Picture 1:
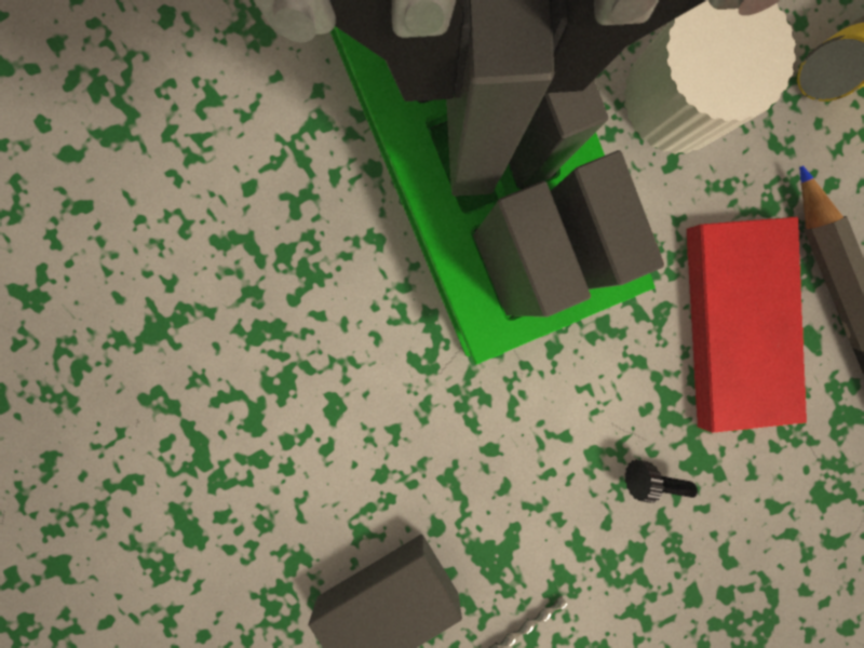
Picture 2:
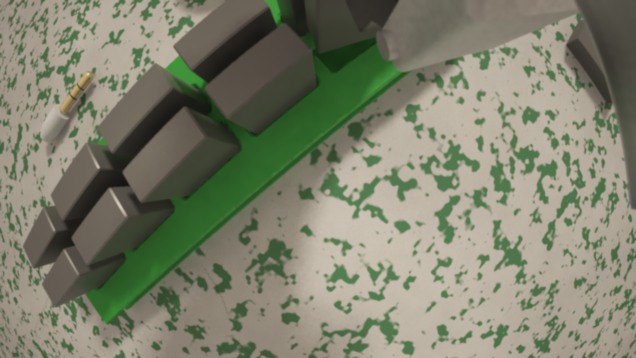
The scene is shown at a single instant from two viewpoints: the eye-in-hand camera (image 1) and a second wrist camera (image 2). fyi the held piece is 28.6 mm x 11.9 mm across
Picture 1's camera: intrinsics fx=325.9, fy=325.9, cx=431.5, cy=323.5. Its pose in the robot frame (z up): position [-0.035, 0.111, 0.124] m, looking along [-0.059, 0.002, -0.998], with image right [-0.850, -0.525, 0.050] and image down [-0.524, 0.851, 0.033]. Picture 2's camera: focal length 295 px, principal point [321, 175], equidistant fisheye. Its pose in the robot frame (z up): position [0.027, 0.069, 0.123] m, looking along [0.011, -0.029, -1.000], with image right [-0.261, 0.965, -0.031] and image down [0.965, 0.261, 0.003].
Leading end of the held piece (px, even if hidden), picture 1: [469, 143]
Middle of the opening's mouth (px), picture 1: [465, 158]
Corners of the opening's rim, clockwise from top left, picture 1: [427, 120], [466, 104], [504, 196], [464, 212]
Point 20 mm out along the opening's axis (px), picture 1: [478, 119]
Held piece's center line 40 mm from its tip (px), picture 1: [498, 16]
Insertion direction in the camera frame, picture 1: [-0.05, -0.03, 1.00]
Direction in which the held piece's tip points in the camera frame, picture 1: [0.00, -0.05, 1.00]
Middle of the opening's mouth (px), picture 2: [352, 36]
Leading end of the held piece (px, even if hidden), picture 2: [352, 27]
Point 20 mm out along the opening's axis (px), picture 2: [356, 8]
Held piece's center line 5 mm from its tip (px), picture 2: [353, 21]
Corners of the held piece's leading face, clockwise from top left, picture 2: [308, 26], [382, 5], [394, 30], [319, 52]
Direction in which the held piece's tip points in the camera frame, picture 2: [0.00, -0.05, 1.00]
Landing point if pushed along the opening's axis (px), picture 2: [350, 37]
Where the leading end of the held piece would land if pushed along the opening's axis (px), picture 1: [465, 156]
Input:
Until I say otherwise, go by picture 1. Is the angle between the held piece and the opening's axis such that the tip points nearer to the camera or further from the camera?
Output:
Further
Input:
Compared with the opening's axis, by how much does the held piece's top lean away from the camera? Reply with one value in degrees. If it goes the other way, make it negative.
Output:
-2
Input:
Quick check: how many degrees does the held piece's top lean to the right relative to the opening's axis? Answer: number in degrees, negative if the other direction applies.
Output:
-3
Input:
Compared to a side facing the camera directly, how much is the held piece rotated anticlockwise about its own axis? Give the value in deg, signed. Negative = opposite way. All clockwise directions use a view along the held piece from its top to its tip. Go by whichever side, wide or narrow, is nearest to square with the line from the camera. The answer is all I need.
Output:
16
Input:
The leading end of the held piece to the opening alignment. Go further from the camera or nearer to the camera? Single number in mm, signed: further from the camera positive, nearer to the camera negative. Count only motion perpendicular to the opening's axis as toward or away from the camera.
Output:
-1
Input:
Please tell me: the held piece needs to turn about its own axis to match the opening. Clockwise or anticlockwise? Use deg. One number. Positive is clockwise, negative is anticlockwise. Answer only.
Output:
-20
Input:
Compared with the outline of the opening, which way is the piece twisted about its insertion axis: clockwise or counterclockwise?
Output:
It's twisted clockwise.
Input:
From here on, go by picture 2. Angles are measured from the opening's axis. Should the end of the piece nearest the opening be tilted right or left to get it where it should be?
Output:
right
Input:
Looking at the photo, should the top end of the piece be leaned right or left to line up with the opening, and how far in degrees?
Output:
Left, 2°
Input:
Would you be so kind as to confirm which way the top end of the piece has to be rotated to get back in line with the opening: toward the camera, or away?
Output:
Away
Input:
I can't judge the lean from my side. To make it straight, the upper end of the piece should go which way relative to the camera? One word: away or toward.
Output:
away
